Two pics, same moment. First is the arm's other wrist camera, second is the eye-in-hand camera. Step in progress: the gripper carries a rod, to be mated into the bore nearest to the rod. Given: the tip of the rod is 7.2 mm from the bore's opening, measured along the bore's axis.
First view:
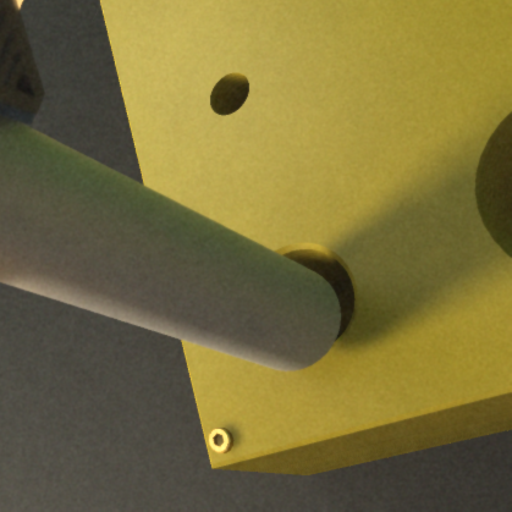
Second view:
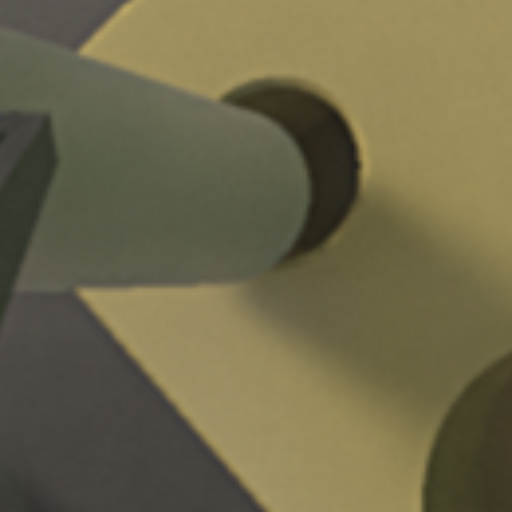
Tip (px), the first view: [287, 317]
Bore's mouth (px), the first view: [298, 299]
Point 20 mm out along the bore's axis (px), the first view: [250, 283]
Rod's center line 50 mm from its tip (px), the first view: [150, 261]
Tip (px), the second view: [222, 196]
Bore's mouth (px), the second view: [272, 172]
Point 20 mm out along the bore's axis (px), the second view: [219, 161]
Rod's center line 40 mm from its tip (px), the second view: [103, 178]
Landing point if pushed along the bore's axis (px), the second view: [241, 199]
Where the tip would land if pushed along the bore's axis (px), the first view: [303, 322]

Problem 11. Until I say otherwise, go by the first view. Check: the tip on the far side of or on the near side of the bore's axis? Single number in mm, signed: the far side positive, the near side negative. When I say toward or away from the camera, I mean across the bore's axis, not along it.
-3.1

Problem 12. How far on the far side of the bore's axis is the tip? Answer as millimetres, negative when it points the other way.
-3.1

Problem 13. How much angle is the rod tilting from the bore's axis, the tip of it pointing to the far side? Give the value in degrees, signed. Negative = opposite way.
+1

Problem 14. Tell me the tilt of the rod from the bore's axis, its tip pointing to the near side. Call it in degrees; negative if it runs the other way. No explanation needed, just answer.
-1

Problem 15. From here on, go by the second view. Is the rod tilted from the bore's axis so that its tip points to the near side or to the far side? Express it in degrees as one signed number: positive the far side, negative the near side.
+3

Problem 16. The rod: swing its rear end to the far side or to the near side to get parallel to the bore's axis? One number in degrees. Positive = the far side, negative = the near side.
+3

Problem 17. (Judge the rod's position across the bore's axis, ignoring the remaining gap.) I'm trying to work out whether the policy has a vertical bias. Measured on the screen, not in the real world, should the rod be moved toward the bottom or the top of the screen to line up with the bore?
Top

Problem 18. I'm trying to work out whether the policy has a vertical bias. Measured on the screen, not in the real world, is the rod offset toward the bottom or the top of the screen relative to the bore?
Bottom
